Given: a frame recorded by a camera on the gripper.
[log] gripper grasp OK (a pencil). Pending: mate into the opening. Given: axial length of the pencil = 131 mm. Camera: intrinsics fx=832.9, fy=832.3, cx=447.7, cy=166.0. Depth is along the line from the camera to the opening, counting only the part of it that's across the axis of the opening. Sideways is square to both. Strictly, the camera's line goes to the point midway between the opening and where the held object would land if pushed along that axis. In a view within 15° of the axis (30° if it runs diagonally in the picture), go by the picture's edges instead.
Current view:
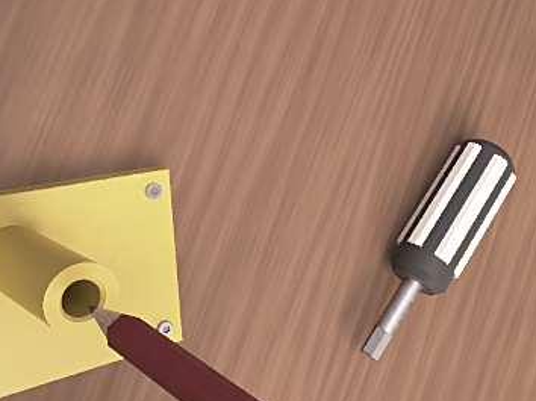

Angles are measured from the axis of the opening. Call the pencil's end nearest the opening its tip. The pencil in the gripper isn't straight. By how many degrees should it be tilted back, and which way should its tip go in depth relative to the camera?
6°, tip away from the camera

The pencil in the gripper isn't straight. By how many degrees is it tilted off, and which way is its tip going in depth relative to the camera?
6°, tip toward the camera

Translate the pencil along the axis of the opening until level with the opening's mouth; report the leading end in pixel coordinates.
(82, 302)

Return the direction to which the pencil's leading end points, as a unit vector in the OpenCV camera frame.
[-0.74, -0.23, 0.63]

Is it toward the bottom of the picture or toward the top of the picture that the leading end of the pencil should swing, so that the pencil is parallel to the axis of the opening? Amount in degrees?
down, 3 deg

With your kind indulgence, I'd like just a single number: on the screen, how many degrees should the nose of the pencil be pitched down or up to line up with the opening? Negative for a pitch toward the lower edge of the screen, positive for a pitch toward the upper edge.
-3°

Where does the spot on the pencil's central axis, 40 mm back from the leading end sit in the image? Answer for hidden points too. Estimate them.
(192, 381)

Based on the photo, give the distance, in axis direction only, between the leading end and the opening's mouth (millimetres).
4.0 mm

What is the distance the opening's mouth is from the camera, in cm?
19.9 cm

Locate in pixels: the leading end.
(90, 307)
